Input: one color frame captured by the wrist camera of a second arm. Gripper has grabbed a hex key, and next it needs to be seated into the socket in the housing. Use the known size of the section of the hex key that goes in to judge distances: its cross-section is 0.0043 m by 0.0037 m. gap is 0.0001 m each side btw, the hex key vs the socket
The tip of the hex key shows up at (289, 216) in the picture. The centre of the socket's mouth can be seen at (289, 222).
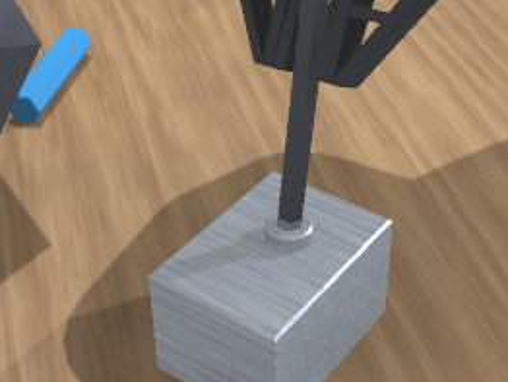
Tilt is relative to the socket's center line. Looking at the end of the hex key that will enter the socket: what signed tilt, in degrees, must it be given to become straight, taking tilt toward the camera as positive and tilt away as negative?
-2.1°

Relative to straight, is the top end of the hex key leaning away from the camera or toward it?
It leans 2.1 degrees away from the camera.

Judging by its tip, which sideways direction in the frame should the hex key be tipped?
Right

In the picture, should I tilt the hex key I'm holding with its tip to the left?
No

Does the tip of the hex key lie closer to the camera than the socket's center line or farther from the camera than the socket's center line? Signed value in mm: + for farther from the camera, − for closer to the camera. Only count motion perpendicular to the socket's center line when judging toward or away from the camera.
0

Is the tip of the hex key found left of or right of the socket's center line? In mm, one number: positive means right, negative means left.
0

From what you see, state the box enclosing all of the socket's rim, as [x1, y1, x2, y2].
[276, 214, 301, 231]

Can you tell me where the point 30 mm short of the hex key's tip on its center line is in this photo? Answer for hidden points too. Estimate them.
(309, 49)

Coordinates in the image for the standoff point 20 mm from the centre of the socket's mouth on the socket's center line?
(289, 118)

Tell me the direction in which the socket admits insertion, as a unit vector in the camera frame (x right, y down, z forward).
[0.02, 0.82, 0.58]

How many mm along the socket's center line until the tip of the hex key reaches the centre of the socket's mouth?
1 mm

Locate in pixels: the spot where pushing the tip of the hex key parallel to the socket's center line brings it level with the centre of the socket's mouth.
(289, 222)
